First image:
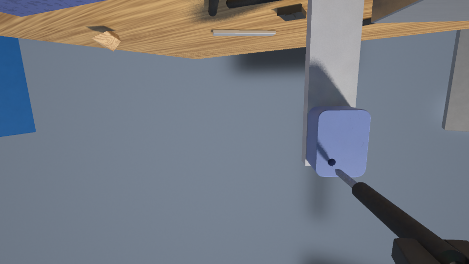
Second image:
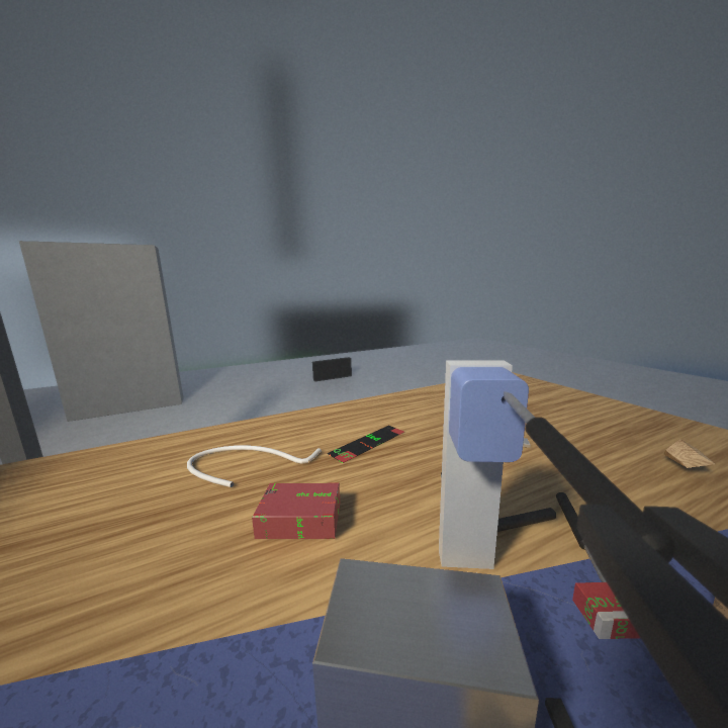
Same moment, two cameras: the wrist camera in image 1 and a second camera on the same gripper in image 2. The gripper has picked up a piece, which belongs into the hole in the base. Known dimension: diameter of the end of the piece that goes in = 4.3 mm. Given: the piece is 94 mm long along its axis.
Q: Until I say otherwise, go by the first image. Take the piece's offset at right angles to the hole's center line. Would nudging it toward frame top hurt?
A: No
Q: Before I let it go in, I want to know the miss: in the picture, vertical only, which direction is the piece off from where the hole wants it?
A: Down
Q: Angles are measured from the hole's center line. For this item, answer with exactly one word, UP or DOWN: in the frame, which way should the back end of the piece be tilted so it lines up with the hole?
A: DOWN
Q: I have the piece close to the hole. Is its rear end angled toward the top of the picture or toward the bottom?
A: Top
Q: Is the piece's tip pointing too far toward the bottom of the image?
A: Yes
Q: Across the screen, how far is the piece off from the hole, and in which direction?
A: 2 mm to the right
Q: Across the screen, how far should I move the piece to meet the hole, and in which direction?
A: 2 mm to the left
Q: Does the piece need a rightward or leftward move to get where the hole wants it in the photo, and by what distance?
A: Leftward, 2 mm
